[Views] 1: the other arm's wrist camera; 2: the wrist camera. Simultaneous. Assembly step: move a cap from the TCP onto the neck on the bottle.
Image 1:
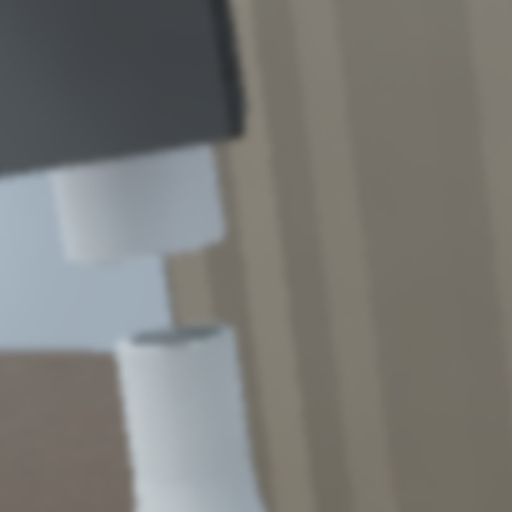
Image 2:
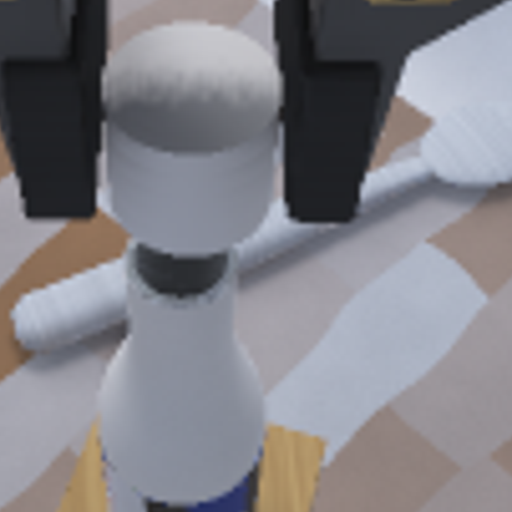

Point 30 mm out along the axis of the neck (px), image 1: (135, 49)
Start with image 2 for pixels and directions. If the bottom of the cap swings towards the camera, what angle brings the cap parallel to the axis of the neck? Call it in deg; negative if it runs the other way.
-2
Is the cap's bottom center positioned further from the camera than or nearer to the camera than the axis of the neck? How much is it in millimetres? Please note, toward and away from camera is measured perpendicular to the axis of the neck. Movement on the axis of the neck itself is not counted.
1.8 mm further
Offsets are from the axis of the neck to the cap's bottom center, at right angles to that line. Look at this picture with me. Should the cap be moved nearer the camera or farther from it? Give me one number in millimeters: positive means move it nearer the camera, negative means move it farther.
+1.8 mm
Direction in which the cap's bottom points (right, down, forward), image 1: [0.17, 0.97, 0.18]
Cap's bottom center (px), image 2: (190, 190)
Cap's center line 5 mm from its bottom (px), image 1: (138, 200)
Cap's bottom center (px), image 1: (145, 247)
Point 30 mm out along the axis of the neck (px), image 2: (179, 63)
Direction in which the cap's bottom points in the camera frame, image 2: [-0.01, 0.65, 0.76]
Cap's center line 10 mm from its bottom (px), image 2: (191, 124)
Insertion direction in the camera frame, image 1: [0.15, 0.97, 0.18]
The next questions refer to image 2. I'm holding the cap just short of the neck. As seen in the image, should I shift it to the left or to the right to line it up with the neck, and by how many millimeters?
To the left, 1.0 mm
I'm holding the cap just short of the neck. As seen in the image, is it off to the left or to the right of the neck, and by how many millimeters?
To the right, 1.0 mm
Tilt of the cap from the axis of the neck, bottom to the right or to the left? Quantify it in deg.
0°
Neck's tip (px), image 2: (180, 257)
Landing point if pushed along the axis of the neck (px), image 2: (190, 244)
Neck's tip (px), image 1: (174, 336)
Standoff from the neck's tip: 9.5 mm
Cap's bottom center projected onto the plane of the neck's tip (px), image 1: (158, 336)
